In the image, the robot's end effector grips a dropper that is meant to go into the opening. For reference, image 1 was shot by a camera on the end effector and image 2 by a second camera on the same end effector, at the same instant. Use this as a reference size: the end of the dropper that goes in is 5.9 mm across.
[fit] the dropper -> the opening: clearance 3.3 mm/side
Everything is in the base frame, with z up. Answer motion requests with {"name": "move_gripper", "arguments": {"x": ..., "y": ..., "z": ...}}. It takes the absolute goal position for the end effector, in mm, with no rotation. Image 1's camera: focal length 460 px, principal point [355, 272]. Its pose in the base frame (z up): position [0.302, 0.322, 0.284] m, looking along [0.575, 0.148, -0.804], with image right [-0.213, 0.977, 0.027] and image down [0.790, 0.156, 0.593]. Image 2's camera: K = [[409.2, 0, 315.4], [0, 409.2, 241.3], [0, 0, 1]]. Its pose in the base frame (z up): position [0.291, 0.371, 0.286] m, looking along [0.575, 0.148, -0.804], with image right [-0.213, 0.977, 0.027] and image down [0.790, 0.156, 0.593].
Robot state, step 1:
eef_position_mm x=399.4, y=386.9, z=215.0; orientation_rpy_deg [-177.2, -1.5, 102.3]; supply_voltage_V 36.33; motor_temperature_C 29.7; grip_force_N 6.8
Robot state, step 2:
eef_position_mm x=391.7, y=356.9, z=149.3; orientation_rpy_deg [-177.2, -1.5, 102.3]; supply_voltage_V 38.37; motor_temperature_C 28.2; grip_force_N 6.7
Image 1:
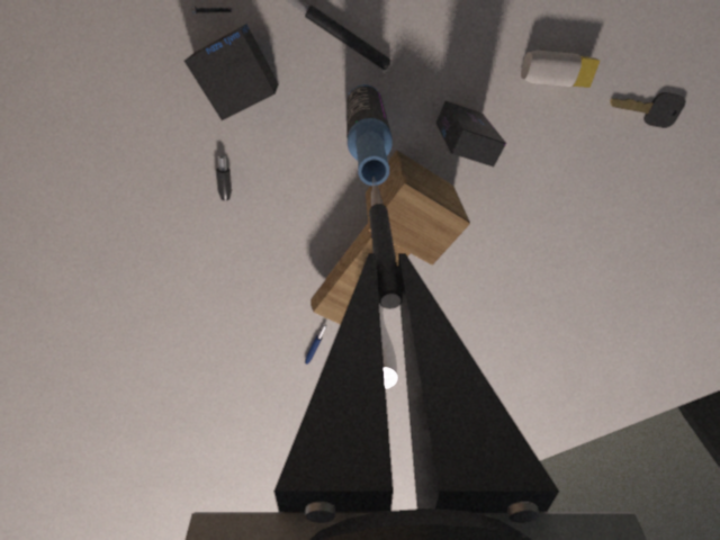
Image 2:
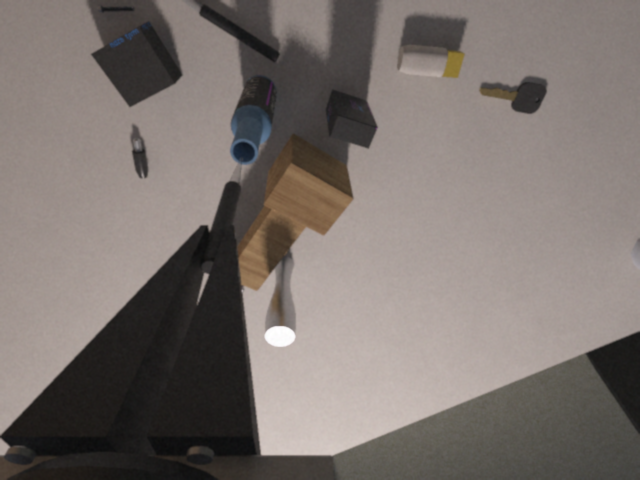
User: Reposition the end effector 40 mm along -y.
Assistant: {"name": "move_gripper", "arguments": {"x": 391.7, "y": 316.9, "z": 149.3}}
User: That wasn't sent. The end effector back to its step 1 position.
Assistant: {"name": "move_gripper", "arguments": {"x": 399.4, "y": 386.9, "z": 215.0}}
